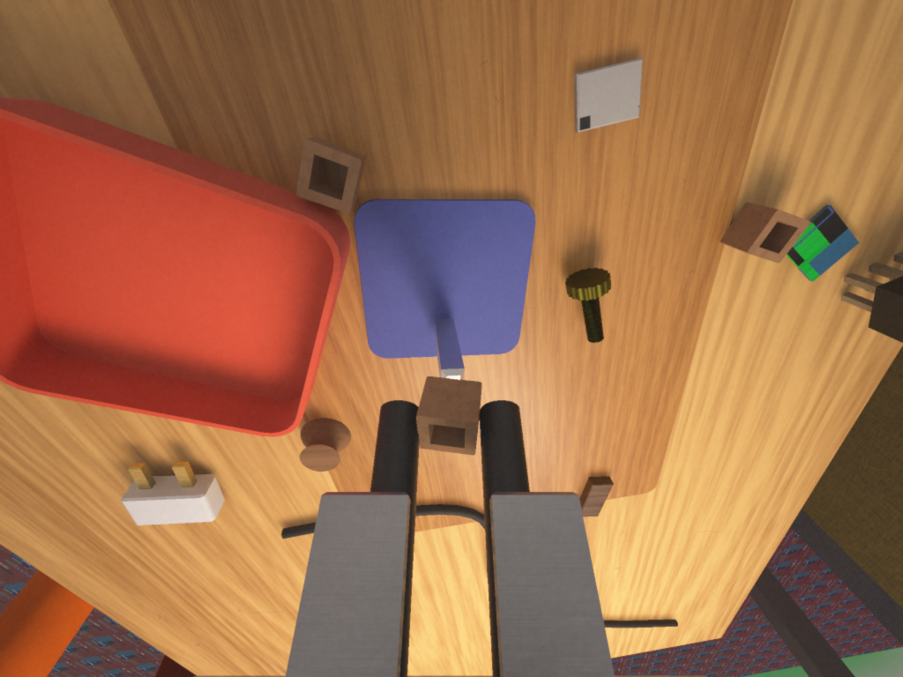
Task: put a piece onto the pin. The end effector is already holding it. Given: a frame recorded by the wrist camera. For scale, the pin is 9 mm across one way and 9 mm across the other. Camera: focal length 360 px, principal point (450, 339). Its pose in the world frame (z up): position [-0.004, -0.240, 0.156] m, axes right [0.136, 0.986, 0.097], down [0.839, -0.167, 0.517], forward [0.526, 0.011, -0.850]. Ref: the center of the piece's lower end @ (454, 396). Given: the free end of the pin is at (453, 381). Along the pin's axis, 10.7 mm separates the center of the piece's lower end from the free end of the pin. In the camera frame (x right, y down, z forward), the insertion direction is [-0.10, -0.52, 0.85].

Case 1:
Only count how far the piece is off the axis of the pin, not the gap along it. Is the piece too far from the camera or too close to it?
Too close to the camera, by 1.9 mm.

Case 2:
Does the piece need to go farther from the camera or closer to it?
Farther from the camera, by 1.9 mm.

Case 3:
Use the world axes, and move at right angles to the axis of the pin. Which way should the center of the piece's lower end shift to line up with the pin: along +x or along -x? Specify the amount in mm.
1.9 mm +x

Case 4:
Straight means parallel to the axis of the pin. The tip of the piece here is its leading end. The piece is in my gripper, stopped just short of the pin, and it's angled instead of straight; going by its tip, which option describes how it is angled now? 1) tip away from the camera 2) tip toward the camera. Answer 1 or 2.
2

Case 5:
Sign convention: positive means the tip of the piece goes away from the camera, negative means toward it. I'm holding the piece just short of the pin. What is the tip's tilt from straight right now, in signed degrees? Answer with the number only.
-10

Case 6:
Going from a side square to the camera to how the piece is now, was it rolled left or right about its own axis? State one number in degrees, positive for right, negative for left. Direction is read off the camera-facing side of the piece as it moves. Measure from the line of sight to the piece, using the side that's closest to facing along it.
-6

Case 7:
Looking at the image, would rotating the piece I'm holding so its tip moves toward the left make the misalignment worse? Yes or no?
No

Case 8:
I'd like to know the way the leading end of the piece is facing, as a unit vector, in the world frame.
[-0.16, 0.27, -0.95]

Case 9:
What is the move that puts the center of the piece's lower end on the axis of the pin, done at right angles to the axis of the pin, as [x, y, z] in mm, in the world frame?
[1.9, 0.5, 0.0]

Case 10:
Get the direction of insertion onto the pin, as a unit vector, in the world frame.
[0.00, 0.00, -1.00]
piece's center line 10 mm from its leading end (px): (449, 419)
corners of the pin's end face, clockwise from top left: (446, 376), (460, 375), (459, 386), (446, 387)
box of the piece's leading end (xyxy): [426, 375, 482, 415]
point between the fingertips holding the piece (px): (450, 411)
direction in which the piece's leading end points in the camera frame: [0.15, -0.67, 0.73]
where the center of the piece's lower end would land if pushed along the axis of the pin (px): (451, 377)
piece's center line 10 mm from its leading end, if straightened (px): (457, 415)
